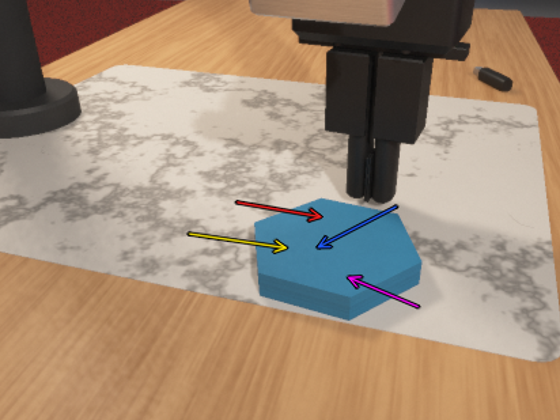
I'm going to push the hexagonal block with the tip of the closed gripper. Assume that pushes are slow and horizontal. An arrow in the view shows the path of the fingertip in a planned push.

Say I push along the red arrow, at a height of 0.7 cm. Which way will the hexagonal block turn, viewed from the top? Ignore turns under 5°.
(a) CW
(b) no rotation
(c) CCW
a
